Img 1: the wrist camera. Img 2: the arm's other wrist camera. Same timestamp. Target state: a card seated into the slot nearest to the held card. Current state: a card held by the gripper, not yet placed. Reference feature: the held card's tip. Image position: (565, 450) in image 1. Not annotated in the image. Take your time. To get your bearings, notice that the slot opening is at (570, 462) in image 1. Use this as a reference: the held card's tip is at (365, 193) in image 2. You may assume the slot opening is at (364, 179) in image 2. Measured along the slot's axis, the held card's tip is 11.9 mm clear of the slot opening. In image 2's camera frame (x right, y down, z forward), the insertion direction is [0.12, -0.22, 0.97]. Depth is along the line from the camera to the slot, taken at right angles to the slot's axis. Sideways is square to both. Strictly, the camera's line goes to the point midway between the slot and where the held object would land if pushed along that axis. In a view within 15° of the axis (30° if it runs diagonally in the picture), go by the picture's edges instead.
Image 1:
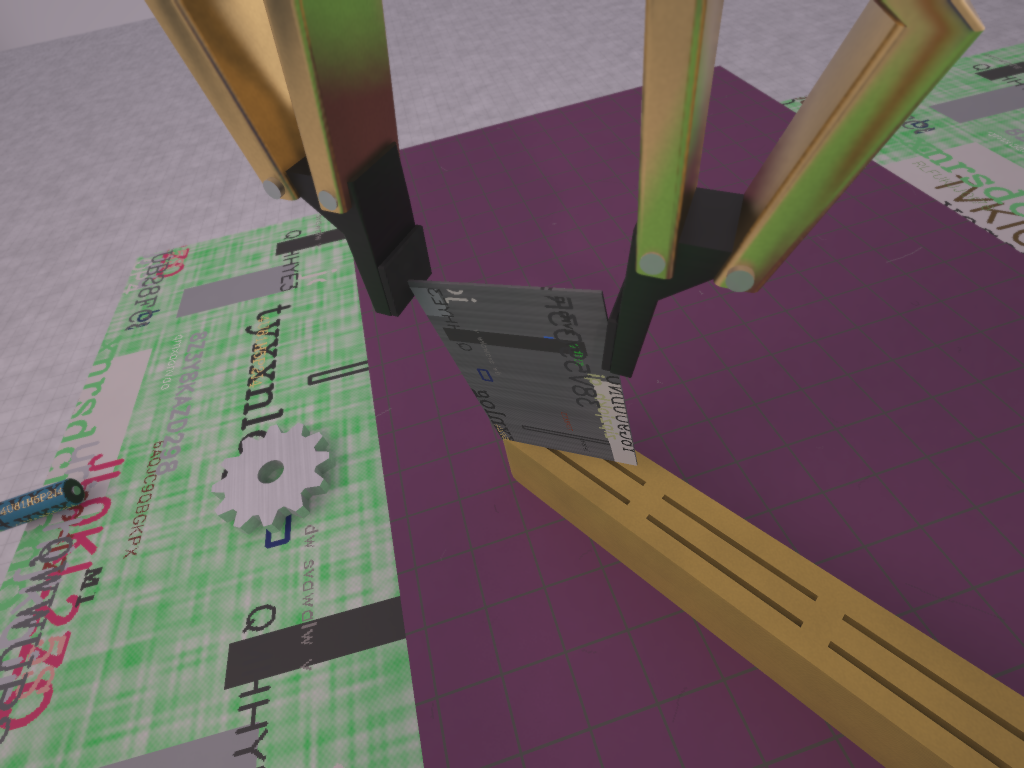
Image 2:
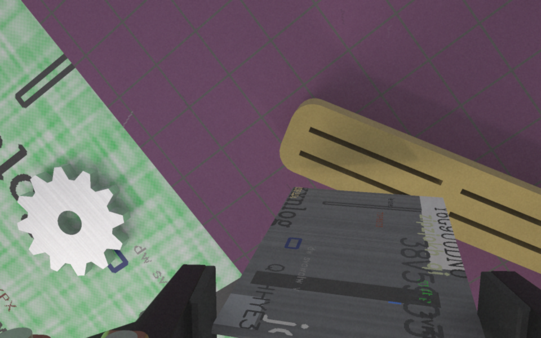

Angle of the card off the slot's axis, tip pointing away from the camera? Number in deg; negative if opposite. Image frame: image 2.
-2.5

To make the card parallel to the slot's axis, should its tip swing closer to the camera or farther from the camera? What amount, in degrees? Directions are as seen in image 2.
2.5 degrees farther

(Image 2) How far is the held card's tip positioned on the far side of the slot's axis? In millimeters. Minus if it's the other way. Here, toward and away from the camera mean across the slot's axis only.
1.9

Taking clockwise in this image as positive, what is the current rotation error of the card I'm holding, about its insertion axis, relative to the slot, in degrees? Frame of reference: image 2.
-21.5°

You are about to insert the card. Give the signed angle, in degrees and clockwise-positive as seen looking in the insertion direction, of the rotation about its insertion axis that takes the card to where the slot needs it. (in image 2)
+21.5°

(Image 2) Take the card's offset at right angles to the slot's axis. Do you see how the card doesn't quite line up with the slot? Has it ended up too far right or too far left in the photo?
It's ended up too far left.

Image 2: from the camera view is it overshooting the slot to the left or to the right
to the left

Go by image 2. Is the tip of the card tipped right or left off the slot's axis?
right

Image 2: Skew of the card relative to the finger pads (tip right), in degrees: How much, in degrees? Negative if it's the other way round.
11.7
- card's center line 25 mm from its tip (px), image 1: (550, 415)
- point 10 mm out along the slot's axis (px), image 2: (366, 185)
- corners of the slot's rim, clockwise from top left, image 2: (301, 150), (430, 203), (428, 208), (299, 155)
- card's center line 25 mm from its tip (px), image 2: (361, 221)
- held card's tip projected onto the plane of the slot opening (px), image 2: (362, 184)
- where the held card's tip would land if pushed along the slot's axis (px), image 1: (566, 466)
